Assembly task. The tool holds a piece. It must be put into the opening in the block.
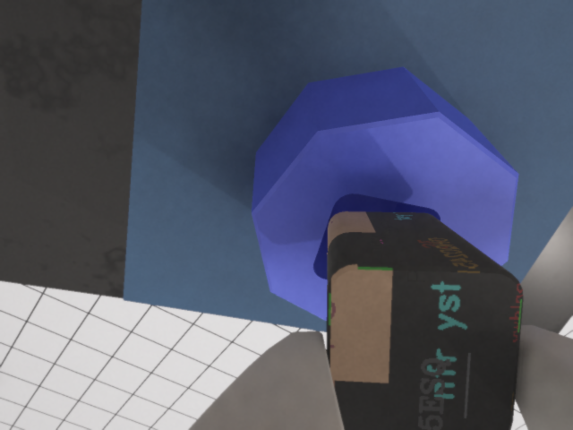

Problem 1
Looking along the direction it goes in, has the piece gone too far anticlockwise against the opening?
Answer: Yes
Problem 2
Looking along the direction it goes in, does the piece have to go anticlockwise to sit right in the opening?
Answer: No
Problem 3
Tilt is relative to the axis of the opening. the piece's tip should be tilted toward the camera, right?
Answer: yes
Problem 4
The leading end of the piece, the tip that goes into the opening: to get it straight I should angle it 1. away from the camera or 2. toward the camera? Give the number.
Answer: 2
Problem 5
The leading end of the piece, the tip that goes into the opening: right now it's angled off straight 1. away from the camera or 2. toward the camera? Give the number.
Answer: 1
